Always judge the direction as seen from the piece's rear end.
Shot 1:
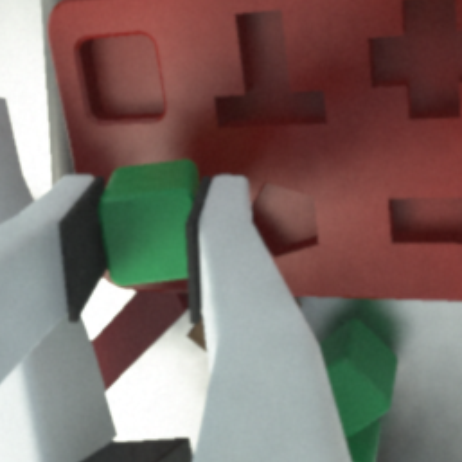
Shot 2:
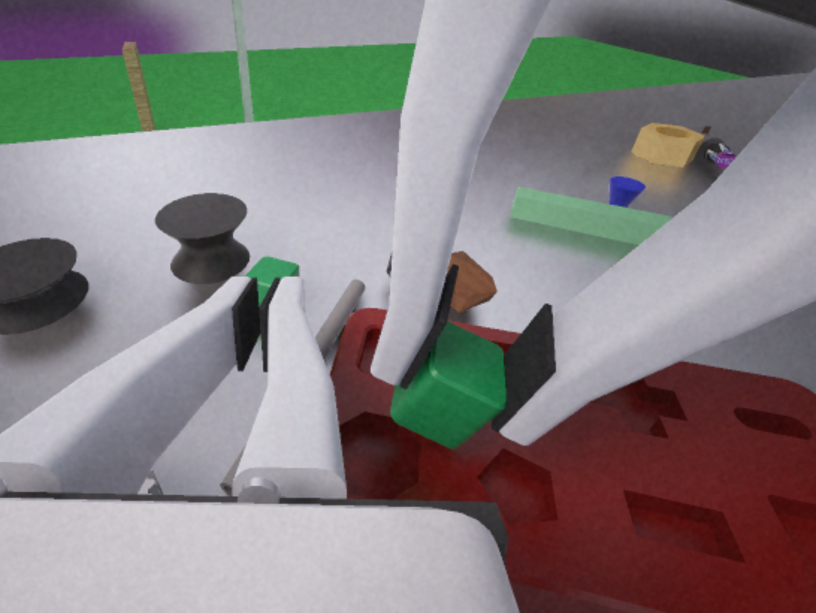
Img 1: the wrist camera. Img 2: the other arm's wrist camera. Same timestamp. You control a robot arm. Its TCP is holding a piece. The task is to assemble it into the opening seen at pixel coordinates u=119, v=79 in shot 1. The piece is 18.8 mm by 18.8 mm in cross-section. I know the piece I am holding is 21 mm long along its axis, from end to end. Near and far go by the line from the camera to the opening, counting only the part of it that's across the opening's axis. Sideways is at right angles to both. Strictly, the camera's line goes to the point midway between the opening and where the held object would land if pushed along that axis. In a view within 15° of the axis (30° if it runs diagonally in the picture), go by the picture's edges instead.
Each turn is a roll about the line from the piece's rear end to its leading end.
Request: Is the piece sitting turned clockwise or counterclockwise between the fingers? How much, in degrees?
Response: 5° counterclockwise
